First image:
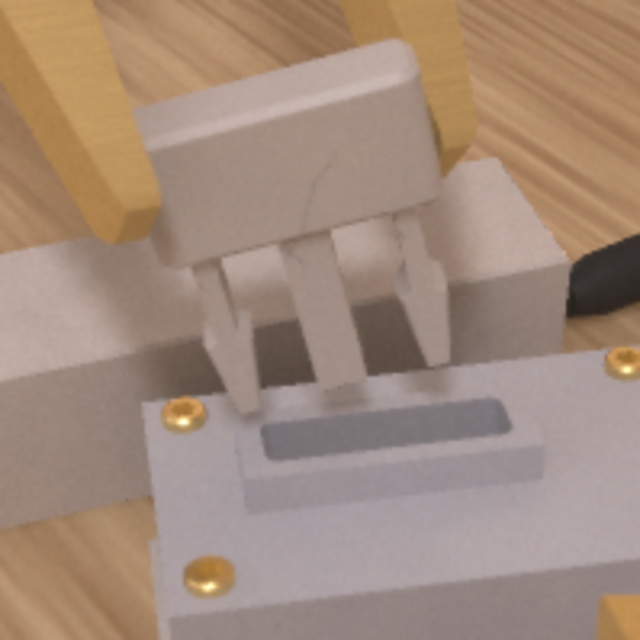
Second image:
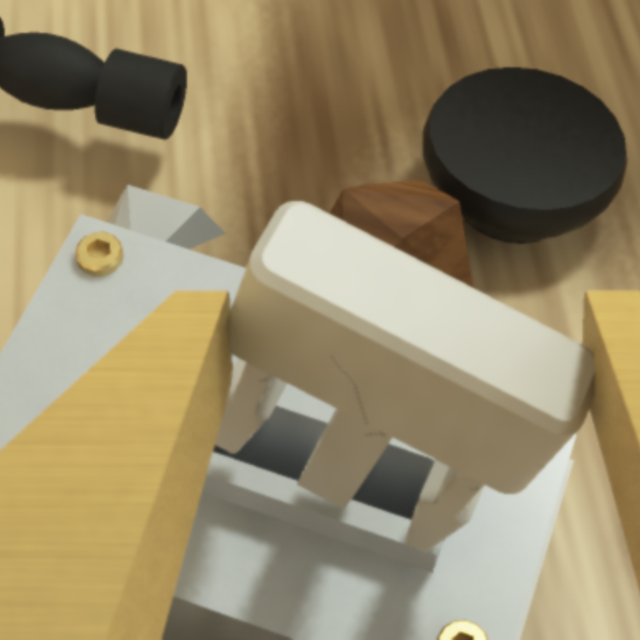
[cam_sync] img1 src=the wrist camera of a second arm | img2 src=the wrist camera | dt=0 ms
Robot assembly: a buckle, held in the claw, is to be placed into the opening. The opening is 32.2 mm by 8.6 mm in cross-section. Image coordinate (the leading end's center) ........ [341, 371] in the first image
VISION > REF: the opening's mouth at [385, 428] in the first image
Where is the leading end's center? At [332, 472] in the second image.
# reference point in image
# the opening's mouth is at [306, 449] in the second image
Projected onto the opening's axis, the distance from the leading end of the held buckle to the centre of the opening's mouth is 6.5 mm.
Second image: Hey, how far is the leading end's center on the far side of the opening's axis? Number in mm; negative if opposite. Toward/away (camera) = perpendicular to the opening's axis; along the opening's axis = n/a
-5.9
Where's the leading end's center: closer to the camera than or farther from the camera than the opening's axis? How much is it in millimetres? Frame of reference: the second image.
closer, 5.9 mm
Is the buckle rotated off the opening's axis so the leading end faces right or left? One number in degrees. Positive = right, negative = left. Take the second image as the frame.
-11
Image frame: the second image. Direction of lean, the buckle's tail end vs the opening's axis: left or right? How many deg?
right, 11°
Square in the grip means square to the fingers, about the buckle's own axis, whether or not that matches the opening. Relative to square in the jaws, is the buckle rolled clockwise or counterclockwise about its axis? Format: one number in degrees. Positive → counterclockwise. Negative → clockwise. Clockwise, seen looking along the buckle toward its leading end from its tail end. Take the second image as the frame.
-23
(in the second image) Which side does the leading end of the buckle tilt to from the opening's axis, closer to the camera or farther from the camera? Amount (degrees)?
farther, 2°
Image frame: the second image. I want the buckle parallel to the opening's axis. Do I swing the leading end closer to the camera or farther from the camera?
closer
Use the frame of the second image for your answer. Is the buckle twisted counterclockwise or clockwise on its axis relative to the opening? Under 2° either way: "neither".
clockwise
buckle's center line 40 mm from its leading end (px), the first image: [264, 94]
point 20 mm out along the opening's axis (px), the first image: [384, 294]
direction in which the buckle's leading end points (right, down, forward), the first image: [0.24, 0.73, 0.64]
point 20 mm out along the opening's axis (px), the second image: [309, 370]
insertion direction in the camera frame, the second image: [-0.07, 0.56, 0.82]
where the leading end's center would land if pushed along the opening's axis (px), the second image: [330, 495]
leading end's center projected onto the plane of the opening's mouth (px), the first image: [342, 413]
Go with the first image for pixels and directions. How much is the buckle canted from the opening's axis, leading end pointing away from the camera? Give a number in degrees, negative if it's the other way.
3
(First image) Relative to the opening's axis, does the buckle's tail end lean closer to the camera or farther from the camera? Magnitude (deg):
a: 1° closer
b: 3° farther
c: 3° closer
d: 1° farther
c
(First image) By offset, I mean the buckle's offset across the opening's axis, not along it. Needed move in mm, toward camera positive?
3.8 mm
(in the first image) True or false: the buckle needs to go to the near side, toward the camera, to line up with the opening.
True
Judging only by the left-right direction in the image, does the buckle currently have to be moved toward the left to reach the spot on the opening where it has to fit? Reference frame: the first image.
No
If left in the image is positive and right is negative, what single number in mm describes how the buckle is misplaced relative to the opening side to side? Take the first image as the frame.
+5.5 mm
